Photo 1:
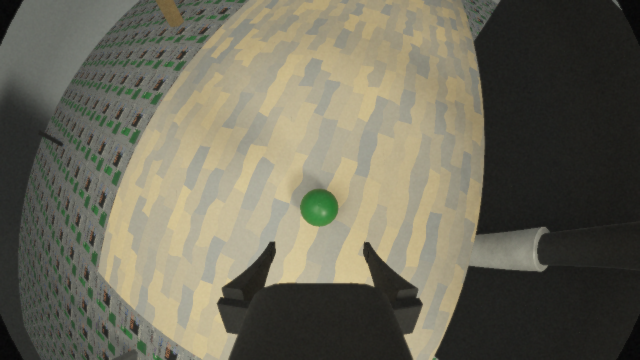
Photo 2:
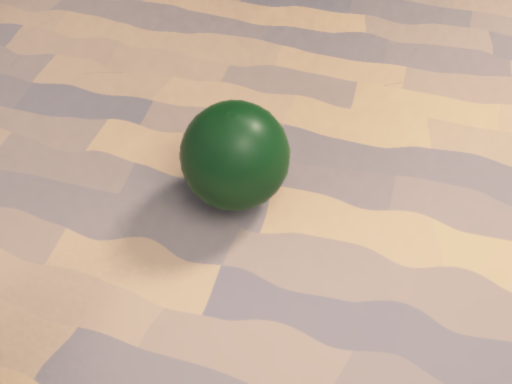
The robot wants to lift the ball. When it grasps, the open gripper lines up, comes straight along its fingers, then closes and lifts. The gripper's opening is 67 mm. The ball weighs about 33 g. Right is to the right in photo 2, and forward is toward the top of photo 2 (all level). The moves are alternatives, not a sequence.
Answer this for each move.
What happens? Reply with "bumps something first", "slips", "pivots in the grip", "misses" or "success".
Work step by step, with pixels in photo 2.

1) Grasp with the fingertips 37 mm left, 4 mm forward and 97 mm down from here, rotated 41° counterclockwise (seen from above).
Open fingertips: (202, 108) and (308, 185)
Their height above the table: 24 mm
Way in: clear.
The fingers overlap it by 18 mm from their tips.
Width at the pads: 44 mm
Once gripped, the pads press on it about 15° from head-on.
Weight: about 33 g
Center of mass: (235, 155)
The pads can hold that.
Answer: success

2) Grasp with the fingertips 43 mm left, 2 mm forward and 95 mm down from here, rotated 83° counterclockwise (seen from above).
Open fingertips: (161, 141) and (316, 145)
Their height above the table: 27 mm
Way in: clear.
The fingers overlap it by 19 mm from their tips.
Width at the pads: 45 mm
Once gripped, the pads press on it about 10° from head-on.
Weight: about 33 g
Center of mass: (235, 155)
The pads can hold that.
Answer: success

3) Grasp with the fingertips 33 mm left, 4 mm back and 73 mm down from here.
Open fingertips: (257, 62) and (266, 180)
Their height above the table: 48 mm
Way in: clear.
Between the pads: nothing. They close 3 mm short of it.
Answer: misses

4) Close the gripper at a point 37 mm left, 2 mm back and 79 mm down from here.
Open fingertips: (248, 70) and (255, 186)
Their height above the table: 42 mm
Way in: clear.
The fingers overlap it by 3 mm from their tips.
They meet a corner or a slope.
That's too steep for friction to hold.
Answer: slips

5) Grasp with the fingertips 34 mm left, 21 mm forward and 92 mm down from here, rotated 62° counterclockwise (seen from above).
Open fingertips: (194, 89) and (329, 128)
Their height above the table: 29 mm
Way in: clear.
The fingers overlap it by 1 mm from their tips.
They meet a corner or a slope.
That's too steep for friction to hold.
Answer: slips

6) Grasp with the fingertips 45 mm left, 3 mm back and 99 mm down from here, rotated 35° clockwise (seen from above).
Open fingertips: (188, 213) and (275, 113)
Their height above the table: 22 mm
Way in: clear.
The fingers overlap it by 24 mm from their tips.
Width at the pads: 46 mm
Once gripped, the pads press on it head-on.
Weight: about 33 g
Center of mass: (235, 155)
The pads can hold that.
Answer: success
